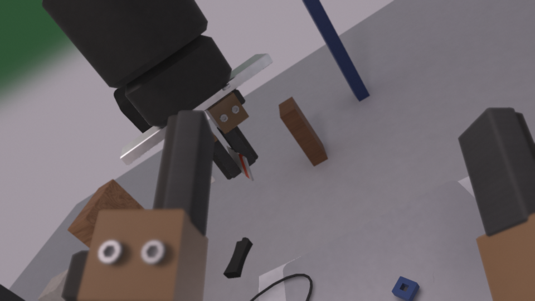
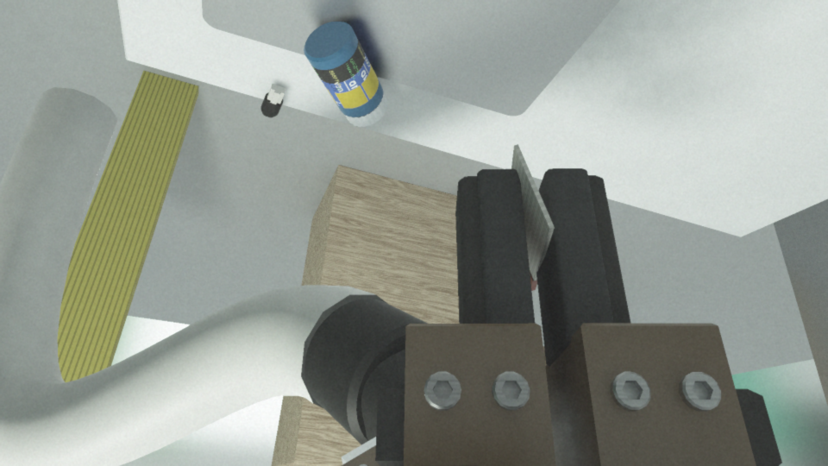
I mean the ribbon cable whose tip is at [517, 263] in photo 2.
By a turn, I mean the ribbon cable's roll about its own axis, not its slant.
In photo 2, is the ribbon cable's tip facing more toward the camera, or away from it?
Away
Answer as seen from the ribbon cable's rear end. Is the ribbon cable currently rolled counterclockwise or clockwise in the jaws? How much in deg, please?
Counterclockwise, 15°
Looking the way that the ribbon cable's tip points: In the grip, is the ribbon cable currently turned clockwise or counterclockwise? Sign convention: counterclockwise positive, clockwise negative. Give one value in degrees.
15
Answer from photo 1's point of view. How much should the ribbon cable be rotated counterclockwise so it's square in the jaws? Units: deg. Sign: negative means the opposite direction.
15
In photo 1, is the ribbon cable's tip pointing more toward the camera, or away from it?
Toward
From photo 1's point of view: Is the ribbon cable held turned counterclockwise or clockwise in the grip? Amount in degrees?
Clockwise, 15°
